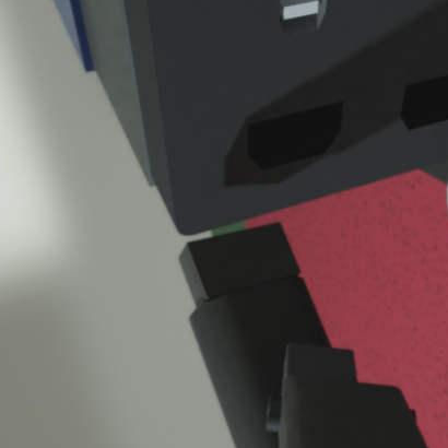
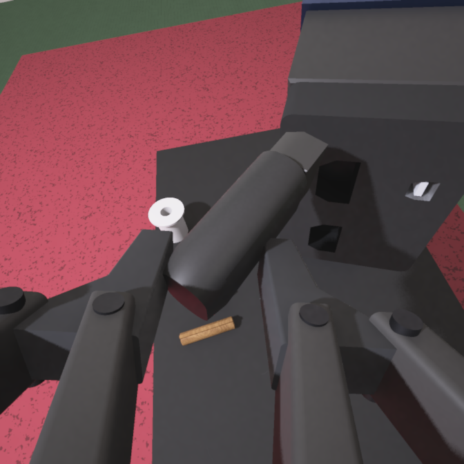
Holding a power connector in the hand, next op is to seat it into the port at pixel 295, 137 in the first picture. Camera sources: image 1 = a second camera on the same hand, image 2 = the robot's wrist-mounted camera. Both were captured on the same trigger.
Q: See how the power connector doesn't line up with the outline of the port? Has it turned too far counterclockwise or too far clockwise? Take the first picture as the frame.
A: clockwise

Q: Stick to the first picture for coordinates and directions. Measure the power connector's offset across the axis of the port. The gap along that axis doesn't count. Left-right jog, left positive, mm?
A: -22.6 mm

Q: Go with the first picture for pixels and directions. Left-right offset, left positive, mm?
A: 22.6 mm

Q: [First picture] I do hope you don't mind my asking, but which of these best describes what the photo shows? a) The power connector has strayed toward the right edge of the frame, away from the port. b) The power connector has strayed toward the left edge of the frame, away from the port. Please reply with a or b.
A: b

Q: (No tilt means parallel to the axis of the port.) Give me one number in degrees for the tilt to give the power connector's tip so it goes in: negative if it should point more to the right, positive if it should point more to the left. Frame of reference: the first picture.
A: +8°

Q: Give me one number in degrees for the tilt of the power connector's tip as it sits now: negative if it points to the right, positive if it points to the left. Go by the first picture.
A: -8°

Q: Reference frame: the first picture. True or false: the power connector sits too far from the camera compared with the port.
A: True

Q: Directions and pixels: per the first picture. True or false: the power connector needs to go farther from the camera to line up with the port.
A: False

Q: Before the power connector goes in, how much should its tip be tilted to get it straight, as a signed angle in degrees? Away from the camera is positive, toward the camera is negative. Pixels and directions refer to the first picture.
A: +20°

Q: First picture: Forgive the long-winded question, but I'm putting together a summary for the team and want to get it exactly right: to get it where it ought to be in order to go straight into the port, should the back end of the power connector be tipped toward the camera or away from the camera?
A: Toward
